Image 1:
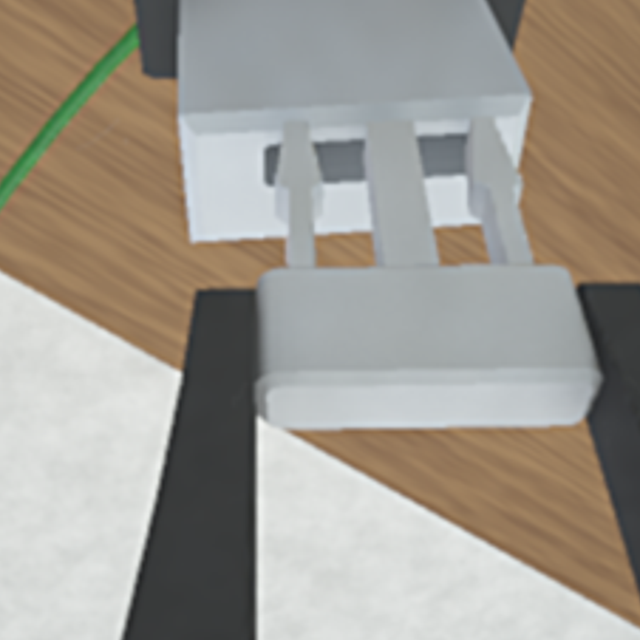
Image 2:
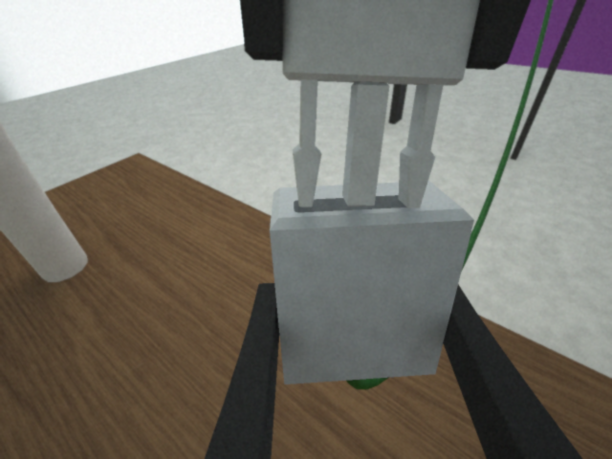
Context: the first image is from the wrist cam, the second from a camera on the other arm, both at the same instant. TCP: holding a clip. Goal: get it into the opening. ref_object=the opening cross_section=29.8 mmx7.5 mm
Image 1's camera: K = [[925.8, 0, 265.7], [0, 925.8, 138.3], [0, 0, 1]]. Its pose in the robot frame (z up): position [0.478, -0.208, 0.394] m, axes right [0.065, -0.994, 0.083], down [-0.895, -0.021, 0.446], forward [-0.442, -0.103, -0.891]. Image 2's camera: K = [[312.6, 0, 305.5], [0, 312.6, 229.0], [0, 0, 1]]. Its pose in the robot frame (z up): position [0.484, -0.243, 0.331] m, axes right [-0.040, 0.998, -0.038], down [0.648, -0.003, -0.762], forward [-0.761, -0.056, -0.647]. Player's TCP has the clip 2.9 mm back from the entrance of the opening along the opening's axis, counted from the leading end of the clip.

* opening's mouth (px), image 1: (375, 159)
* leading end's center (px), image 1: (387, 137)
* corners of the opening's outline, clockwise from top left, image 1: (262, 144), (489, 131), (482, 174), (263, 188)
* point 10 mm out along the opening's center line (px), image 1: (387, 211)
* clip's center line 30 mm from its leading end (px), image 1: (417, 337)
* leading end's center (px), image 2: (357, 202)
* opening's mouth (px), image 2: (355, 203)
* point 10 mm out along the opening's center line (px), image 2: (357, 162)
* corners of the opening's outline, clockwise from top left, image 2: (293, 200), (410, 194), (422, 206), (294, 213)
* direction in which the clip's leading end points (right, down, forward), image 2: [-0.03, 0.91, 0.40]
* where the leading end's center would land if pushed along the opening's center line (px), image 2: (356, 214)
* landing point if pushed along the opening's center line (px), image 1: (384, 123)

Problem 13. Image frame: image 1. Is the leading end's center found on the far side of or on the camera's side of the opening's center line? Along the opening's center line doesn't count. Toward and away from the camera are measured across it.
camera's side

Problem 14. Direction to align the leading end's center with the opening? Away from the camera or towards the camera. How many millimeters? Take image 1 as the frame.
away, 5.6 mm

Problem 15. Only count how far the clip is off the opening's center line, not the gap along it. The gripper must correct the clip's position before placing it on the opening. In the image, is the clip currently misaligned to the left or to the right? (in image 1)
To the right

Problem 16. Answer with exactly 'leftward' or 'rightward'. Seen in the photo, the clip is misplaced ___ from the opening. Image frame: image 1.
rightward

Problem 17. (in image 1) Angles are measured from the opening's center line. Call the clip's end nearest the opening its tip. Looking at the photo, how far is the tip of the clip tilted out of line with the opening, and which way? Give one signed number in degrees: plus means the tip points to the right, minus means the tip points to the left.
5°

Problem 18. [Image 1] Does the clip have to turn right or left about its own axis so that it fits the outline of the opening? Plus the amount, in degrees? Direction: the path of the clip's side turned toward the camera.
0°

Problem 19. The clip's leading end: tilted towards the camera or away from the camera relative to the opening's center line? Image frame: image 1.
towards

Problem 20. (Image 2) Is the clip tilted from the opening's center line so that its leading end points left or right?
left

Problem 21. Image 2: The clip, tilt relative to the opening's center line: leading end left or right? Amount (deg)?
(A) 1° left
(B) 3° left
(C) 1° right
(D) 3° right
B

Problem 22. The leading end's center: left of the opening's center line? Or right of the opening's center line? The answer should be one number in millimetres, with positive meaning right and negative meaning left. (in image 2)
+0.4
